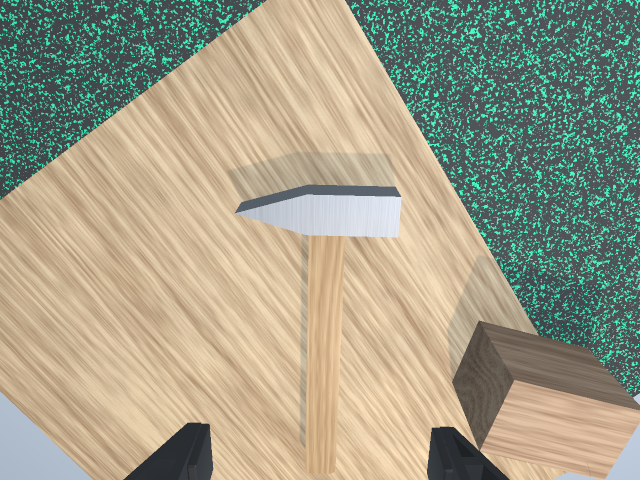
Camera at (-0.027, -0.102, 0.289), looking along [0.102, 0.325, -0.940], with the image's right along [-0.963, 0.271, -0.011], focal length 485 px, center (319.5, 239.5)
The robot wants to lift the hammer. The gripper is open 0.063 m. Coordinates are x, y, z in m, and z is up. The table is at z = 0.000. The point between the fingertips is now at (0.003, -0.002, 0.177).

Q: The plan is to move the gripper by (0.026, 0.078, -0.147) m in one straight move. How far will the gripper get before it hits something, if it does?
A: All the way
